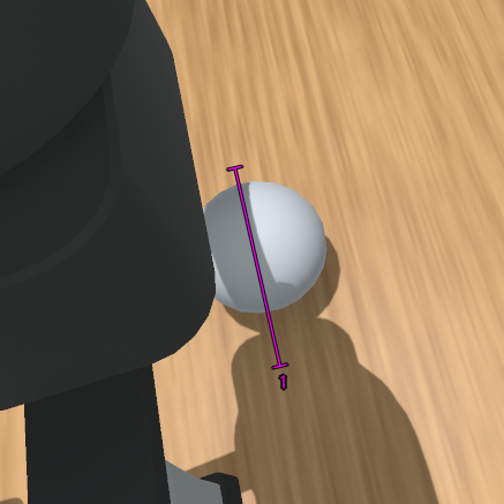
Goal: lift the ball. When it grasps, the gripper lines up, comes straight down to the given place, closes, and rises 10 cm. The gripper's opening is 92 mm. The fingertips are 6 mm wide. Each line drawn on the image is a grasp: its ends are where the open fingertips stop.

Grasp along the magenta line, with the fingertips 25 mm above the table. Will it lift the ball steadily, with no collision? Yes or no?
Yes
